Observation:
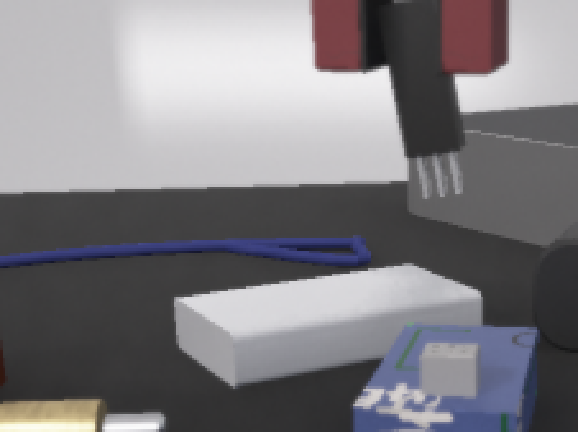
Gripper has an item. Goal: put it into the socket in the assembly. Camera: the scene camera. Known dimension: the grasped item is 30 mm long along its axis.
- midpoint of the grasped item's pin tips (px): [444, 194]
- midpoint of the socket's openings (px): [450, 348]
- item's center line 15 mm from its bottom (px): [426, 97]
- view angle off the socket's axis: 72°
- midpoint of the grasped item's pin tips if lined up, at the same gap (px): [449, 181]
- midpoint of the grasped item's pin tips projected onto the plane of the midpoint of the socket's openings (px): [446, 371]
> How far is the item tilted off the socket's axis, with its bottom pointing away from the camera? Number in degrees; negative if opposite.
-1
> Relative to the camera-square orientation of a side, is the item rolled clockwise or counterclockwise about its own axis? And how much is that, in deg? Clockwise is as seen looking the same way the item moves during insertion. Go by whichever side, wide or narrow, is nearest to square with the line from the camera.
Unclear from this view: probably between 17° clockwise and 16° counterclockwise. A closer look or another angle would help.
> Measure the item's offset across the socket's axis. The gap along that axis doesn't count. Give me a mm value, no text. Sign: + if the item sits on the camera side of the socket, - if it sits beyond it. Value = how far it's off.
12
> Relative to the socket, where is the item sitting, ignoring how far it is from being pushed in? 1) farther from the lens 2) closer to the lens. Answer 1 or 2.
2
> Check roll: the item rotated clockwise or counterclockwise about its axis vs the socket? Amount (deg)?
Unclear from this view: probably between 25° clockwise and 8° counterclockwise. A closer look or another angle would help.
